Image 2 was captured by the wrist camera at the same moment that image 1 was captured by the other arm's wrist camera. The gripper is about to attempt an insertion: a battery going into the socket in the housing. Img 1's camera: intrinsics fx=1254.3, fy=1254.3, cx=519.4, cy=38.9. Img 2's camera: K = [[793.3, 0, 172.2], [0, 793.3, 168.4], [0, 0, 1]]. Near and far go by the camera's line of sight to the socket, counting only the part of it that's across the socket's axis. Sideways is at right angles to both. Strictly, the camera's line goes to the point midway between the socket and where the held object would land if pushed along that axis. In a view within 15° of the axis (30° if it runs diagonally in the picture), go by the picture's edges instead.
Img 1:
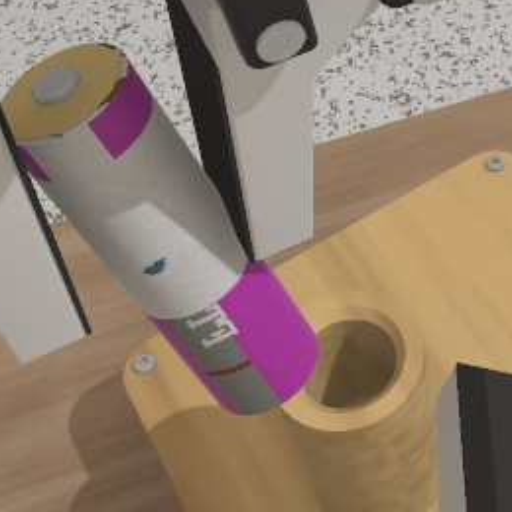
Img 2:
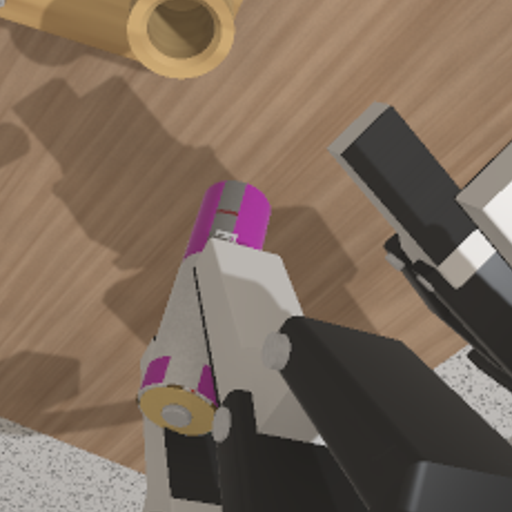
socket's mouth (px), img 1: (346, 357)
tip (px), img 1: (265, 365)
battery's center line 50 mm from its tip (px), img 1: (59, 89)
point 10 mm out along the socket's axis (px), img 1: (335, 325)
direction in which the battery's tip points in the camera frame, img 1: [0.28, 0.72, 0.64]
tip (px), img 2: (236, 205)
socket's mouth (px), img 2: (180, 32)
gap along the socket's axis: 39.3 mm
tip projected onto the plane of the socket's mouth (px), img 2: (229, 103)
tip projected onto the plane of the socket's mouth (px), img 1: (320, 498)
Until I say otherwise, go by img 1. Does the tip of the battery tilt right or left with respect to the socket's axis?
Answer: right
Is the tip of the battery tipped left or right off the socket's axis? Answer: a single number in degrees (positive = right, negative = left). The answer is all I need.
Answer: 10
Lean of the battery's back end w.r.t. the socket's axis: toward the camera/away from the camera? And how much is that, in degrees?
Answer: away, 10°
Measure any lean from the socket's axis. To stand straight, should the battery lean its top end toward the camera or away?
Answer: toward
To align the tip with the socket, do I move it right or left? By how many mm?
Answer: right, 10.7 mm
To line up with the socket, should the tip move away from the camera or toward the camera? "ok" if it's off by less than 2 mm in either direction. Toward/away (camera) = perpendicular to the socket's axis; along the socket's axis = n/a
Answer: away
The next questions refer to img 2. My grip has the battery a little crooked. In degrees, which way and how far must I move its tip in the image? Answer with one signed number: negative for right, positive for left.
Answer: 14°
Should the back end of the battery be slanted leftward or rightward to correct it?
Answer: It should be slanted rightward.
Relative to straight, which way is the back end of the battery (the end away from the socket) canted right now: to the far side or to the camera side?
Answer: Far side
